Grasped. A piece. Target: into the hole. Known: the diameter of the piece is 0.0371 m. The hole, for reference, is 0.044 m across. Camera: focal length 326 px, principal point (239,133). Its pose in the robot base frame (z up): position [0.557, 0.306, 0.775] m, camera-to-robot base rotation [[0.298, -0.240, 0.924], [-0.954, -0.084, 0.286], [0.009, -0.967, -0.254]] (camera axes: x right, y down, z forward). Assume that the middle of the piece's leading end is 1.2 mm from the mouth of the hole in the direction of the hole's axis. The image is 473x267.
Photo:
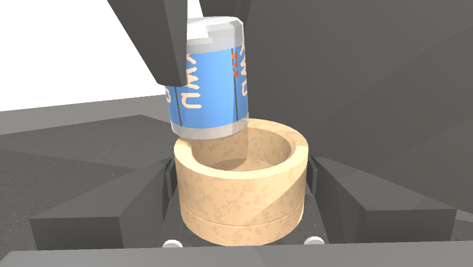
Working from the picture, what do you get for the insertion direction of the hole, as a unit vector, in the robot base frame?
[0.17, 0.03, -0.98]
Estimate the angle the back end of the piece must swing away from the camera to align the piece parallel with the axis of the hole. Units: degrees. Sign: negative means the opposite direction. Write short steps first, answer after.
Leading end at (211,125)
30 mm back along its center line: (204,64)
If it were straight, that would be at (207,64)
The difference has a component of 0.2 px toward the camera
At about 0.51 px/mm, that's 0.2 / 0.51 = 0.4 mm
Its back end leans asin(0.4 / 30) = 1° that way, so its leading end points away from the camera
So: +1
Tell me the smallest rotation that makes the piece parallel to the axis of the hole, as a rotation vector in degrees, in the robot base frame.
[2, 2, 0]
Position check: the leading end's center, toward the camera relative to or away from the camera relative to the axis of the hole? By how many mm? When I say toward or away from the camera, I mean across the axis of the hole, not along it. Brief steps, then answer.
Leading end at (211,125), hole at (241,143)
Gap along the axis ≈ 1.2 mm
Pushed straight in, it lands at (211,128)
Its miss has a component of 15.9 px away from the camera
Scale that way ≈ 0.91 px/mm
Offset = 15.9 / 0.91 = 17.5 mm
So: 17.5 mm away
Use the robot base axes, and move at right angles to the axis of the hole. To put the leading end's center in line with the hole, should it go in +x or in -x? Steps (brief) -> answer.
Move right ≈ 13.5 mm, along [0.35, -0.94, 0.03]
Move away from the camera ≈ -17.5 mm, along [0.92, 0.35, 0.17]
x: 13.5 × 0.35 + -17.5 × 0.92 = -11.4 mm
So: -x
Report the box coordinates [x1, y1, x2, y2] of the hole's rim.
[190, 123, 291, 168]
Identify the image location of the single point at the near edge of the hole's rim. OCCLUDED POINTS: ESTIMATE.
(244,168)
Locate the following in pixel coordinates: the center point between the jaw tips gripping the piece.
(202,71)
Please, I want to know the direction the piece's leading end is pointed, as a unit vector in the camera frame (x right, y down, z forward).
[0.07, 0.90, 0.43]
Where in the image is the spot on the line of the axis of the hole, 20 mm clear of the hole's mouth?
(240,99)
